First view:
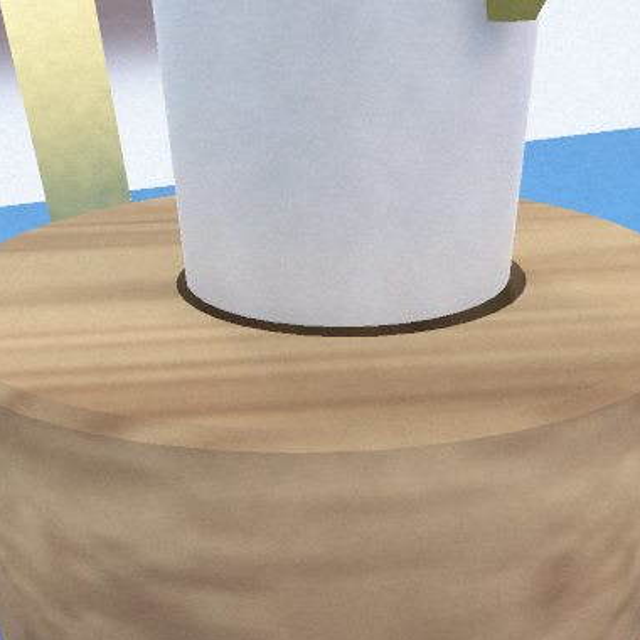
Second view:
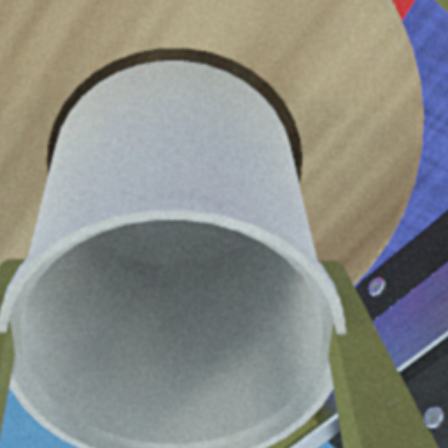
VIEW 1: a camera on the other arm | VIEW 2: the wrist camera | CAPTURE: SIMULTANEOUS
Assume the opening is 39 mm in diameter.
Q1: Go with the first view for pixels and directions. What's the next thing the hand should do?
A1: It's lined up and straight, so slide it straight in.
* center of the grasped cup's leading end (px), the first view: x=346, y=269
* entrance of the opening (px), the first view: x=350, y=272
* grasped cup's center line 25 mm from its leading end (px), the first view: x=345, y=21
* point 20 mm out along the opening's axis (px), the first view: x=350, y=80
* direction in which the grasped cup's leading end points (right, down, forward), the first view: [0.02, 0.87, 0.49]
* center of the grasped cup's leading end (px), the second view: x=173, y=172
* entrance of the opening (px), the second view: x=174, y=169
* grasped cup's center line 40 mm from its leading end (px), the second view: x=171, y=348
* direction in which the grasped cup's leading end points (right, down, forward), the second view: [0.00, -0.66, 0.75]
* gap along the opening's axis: 0.4 mm
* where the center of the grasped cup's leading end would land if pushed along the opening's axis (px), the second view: x=173, y=171
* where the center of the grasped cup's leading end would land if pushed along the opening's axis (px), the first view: x=346, y=273
